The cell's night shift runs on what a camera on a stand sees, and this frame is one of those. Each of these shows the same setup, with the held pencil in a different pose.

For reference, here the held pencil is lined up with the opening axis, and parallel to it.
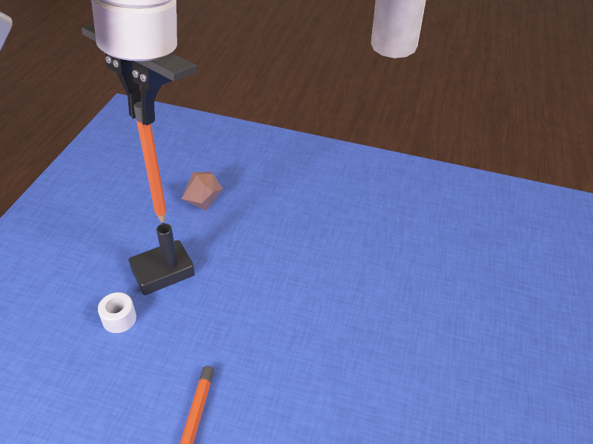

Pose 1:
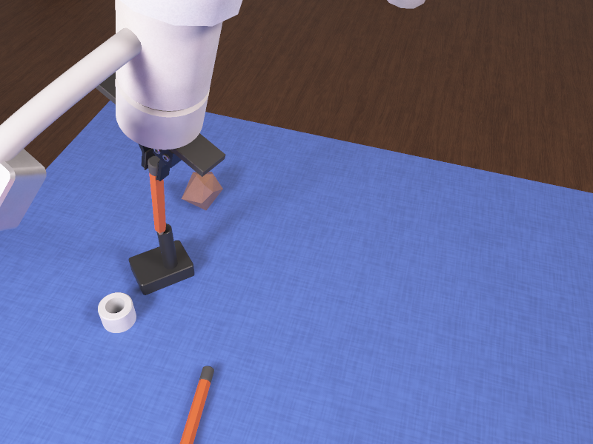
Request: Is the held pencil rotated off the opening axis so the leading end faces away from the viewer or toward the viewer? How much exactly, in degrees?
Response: Away, 20°
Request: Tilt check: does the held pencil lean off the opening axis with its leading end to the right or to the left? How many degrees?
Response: Left, 3°
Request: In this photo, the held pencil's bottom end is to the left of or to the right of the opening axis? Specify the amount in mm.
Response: Left, 3.9 mm
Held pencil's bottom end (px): (161, 235)
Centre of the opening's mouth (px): (164, 228)
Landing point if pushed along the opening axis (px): (161, 235)
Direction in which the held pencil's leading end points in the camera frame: [-0.19, 0.42, 0.89]
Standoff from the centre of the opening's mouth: 0.3 mm

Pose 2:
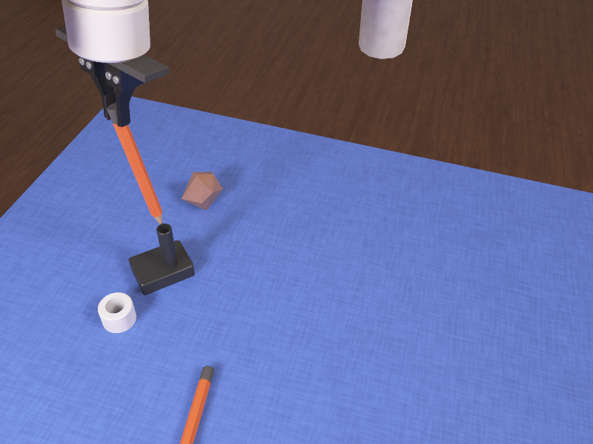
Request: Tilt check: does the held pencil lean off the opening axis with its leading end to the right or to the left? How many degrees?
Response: Right, 8°
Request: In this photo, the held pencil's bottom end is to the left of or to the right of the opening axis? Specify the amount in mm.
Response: Left, 1.3 mm
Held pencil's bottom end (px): (162, 225)
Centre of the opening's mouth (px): (164, 228)
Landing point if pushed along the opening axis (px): (162, 229)
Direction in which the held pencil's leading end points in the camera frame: [0.10, 0.69, 0.72]
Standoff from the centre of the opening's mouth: 5.4 mm

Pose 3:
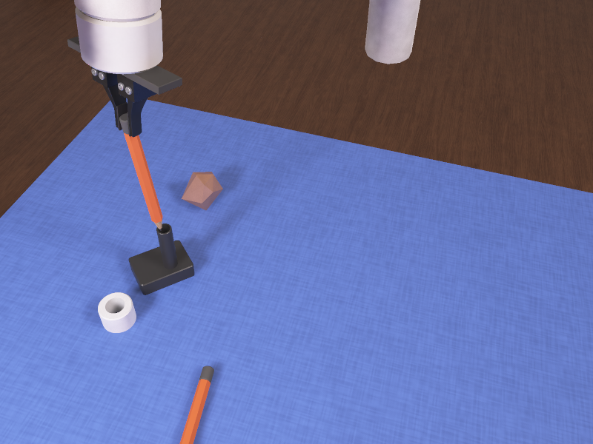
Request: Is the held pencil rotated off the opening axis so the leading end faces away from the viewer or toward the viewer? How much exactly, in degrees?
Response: Away, 1°
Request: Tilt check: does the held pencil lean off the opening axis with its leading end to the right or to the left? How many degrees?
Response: Right, 4°
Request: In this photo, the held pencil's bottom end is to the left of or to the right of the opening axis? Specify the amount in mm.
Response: Left, 3.1 mm
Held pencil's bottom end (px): (161, 230)
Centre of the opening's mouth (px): (164, 228)
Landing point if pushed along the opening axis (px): (161, 230)
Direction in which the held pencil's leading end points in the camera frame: [0.02, 0.66, 0.75]
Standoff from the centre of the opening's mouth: 0.4 mm

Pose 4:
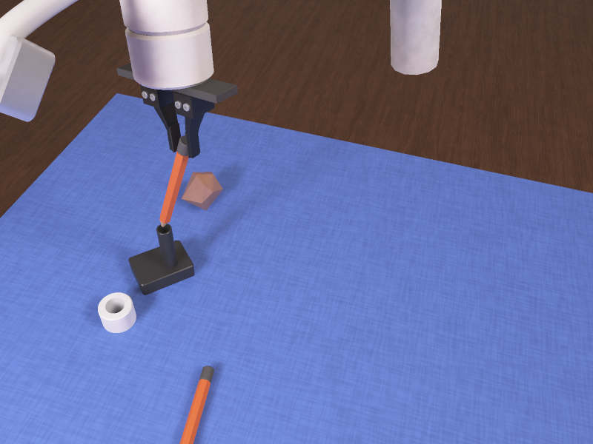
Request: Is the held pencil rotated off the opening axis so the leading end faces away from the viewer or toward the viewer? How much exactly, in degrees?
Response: Away, 16°
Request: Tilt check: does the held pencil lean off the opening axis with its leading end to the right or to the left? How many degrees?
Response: Left, 13°
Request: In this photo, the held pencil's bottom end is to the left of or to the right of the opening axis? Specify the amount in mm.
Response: Left, 1.2 mm
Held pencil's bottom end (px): (162, 227)
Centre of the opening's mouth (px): (164, 228)
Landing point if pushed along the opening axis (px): (162, 229)
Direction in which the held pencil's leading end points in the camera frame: [-0.33, 0.50, 0.80]
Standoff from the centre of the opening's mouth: 2.7 mm

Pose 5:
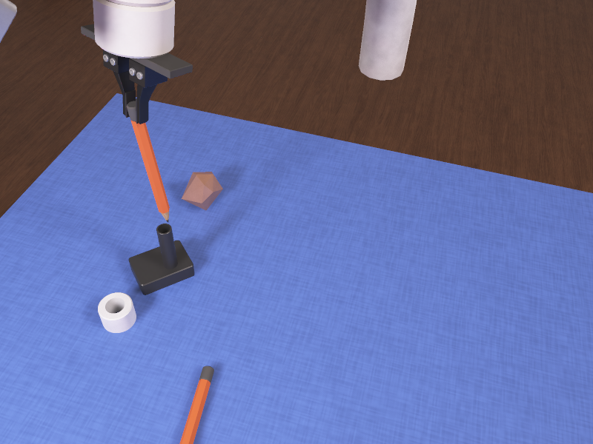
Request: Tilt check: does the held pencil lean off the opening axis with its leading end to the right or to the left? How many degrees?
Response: Right, 4°
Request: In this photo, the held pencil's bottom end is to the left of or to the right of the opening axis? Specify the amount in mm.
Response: Right, 4.8 mm
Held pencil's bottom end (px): (167, 222)
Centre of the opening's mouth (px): (164, 228)
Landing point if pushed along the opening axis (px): (168, 222)
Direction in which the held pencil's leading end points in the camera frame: [0.04, 0.69, 0.72]
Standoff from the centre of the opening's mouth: 1.1 mm

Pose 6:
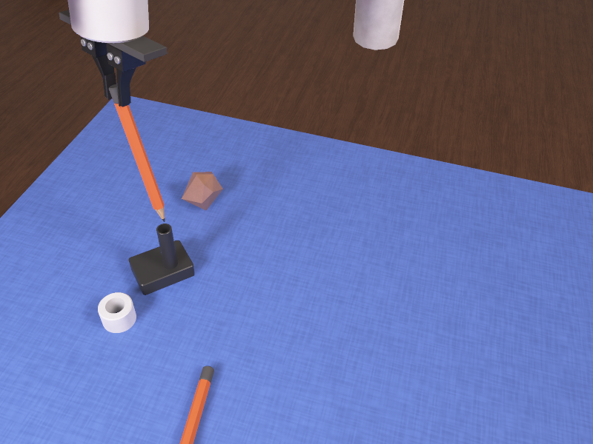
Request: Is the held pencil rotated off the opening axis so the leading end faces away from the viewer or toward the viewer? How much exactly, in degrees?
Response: Toward, 15°
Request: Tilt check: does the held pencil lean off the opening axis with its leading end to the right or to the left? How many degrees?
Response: Right, 8°
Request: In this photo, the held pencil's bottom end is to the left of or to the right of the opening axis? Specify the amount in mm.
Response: Right, 1.6 mm
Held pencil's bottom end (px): (164, 221)
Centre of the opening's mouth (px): (164, 228)
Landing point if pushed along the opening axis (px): (165, 227)
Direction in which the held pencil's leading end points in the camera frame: [0.17, 0.82, 0.55]
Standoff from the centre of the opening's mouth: 8.1 mm
